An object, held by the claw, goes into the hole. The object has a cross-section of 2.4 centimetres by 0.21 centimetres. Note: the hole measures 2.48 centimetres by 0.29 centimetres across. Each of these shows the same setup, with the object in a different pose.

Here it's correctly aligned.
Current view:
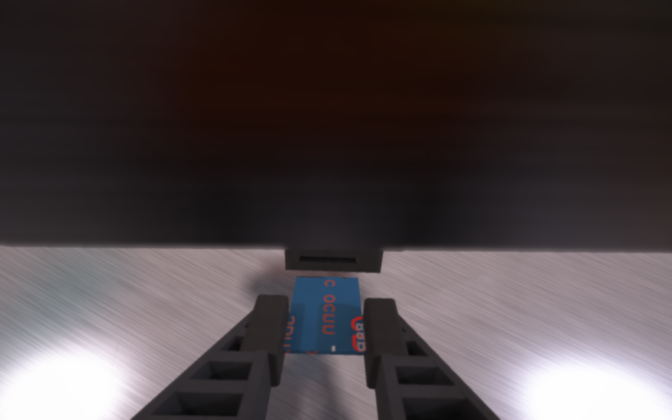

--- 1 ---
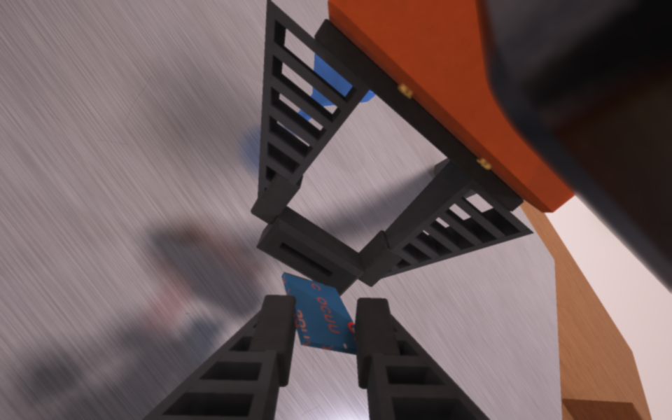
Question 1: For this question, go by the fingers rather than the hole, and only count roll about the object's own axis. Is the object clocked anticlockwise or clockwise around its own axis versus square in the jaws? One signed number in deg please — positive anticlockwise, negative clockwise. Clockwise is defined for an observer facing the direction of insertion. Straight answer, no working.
-31.0
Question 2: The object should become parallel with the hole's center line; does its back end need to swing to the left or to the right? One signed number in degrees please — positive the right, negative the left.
-17.4
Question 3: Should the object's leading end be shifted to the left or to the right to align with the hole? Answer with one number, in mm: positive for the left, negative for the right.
1.9

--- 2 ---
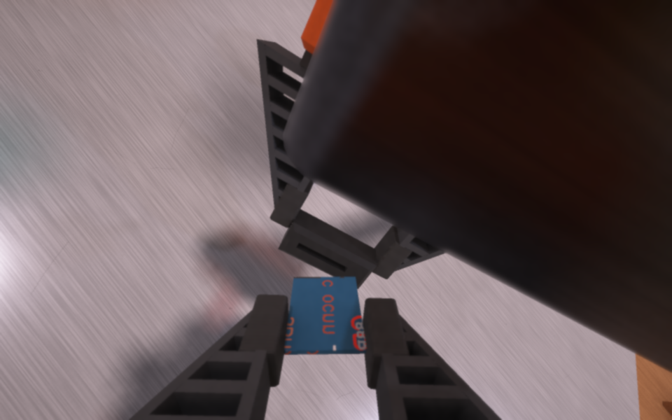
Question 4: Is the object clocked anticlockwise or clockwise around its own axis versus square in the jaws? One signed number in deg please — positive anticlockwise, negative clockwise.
0.0
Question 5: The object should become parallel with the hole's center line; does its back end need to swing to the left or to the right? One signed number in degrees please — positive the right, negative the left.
-7.1
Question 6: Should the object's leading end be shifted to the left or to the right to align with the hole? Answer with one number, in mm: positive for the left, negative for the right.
2.6

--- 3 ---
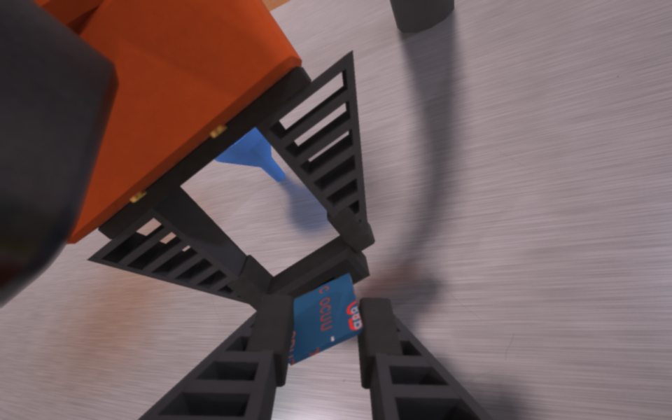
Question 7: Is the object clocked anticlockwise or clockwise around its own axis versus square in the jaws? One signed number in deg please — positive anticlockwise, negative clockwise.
28.0
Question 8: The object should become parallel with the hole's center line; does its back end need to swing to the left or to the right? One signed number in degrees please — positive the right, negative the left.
-2.6
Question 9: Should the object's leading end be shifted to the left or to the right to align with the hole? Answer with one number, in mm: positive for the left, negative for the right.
4.3

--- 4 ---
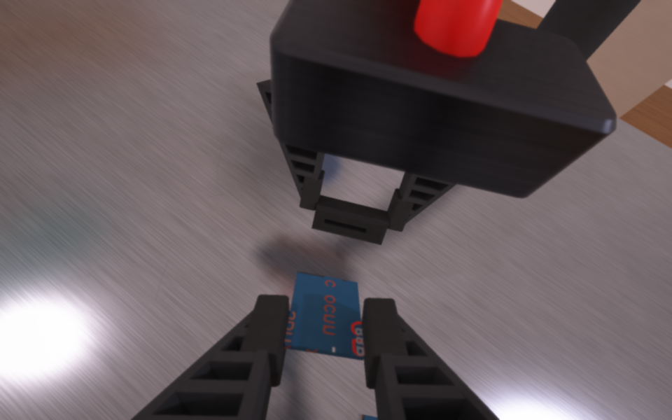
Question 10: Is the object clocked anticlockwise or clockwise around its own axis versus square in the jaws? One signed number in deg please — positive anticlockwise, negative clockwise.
-11.3
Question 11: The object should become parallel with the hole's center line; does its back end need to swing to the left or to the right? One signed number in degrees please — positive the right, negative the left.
-5.1
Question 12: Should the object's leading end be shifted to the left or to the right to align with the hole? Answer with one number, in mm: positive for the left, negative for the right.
-5.1

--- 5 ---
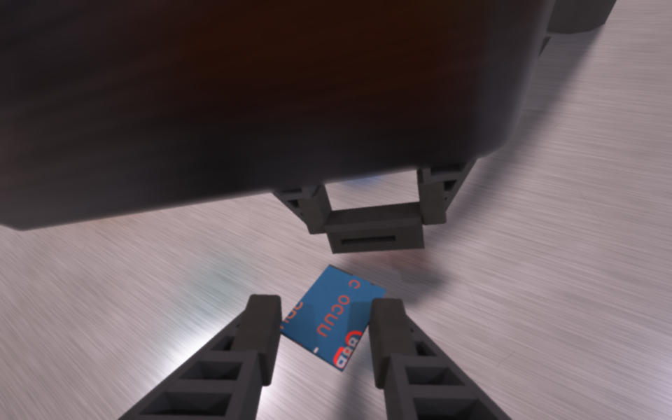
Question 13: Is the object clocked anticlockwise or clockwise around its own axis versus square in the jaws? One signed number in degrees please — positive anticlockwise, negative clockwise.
2.9
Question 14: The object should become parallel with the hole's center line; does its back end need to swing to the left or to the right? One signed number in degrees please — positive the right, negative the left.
18.0
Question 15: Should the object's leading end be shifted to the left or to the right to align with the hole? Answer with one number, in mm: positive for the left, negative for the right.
-1.1

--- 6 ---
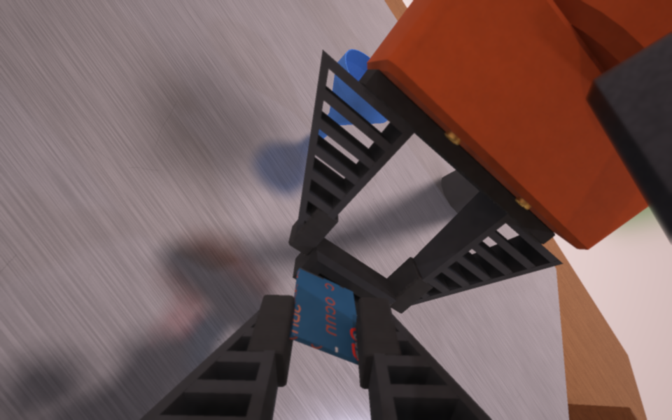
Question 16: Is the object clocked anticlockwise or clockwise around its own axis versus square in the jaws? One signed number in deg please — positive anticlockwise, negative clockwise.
-28.5
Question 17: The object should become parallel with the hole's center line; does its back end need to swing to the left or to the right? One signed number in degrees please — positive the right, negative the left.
-0.2
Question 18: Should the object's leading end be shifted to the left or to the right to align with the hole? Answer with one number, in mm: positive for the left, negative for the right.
-6.3

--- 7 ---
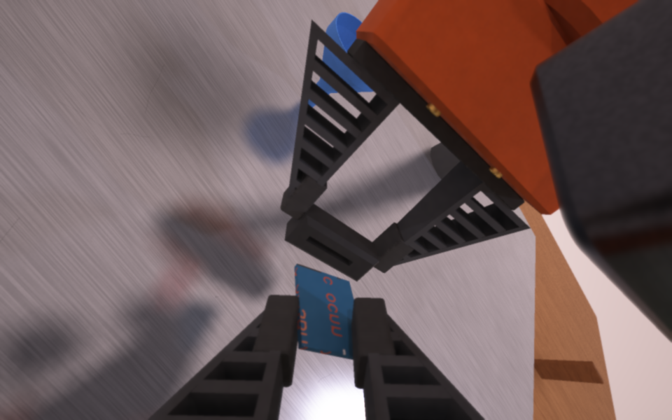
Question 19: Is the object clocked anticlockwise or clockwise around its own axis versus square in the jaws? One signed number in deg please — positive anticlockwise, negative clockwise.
-31.2
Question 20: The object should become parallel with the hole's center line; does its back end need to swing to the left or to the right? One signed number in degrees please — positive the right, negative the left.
-4.9
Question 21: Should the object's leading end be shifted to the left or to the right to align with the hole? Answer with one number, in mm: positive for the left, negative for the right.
-3.6
